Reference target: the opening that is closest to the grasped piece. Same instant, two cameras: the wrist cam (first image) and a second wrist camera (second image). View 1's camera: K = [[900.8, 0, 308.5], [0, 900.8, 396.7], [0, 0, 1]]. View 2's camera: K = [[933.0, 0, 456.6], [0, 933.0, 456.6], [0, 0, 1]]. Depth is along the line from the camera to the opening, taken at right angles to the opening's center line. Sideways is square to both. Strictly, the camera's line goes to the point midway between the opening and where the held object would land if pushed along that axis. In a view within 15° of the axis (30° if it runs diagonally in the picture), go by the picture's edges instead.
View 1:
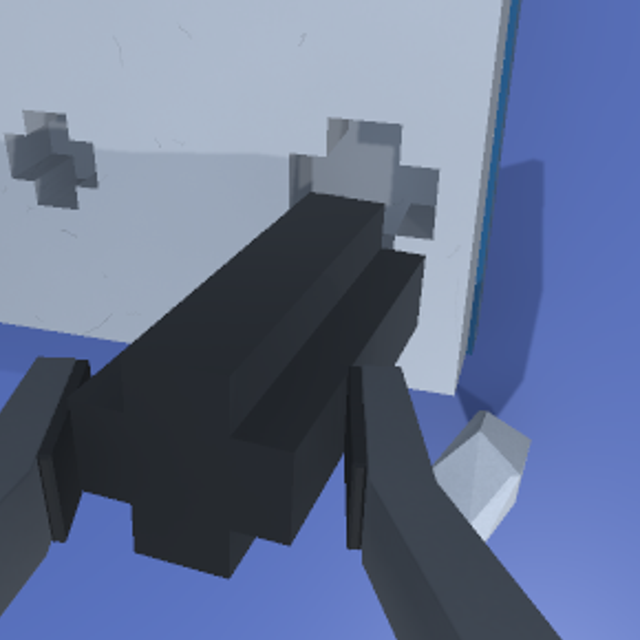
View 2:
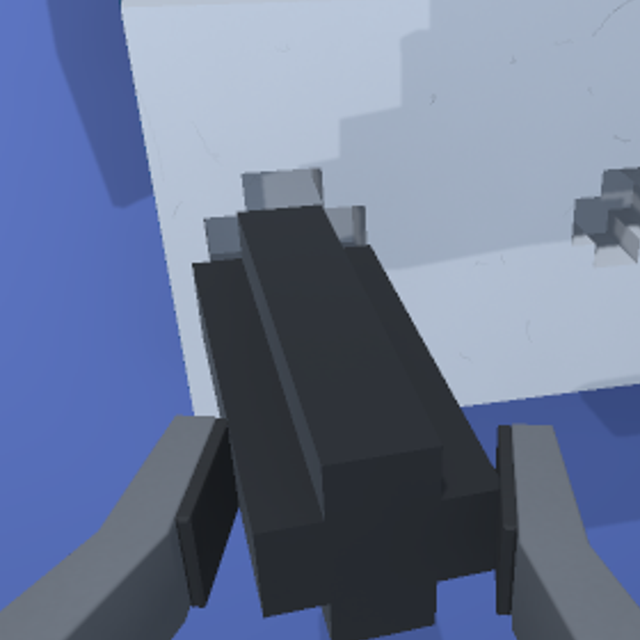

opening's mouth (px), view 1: [361, 196]
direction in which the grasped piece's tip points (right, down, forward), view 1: [0.33, -0.47, 0.82]
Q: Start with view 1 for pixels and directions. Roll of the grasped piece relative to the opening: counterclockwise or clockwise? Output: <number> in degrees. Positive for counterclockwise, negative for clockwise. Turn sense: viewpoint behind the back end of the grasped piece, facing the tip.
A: -1
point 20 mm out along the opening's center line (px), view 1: [333, 240]
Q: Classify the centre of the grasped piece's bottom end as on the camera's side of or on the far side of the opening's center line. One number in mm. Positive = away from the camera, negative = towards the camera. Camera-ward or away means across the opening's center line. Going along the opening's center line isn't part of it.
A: 2
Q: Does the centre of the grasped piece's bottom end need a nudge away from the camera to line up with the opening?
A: no
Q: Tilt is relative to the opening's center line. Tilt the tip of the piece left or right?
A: Left
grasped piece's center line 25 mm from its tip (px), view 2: [320, 381]
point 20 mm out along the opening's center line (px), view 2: [303, 297]
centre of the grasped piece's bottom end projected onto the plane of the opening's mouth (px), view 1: [375, 218]
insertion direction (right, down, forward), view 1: [0.27, -0.53, 0.80]
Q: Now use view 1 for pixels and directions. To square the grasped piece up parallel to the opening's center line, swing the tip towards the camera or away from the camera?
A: towards
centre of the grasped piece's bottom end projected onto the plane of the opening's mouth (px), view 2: [270, 228]
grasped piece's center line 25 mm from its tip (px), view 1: [286, 342]
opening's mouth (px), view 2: [289, 248]
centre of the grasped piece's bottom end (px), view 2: [286, 290]
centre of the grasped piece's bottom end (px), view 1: [341, 277]
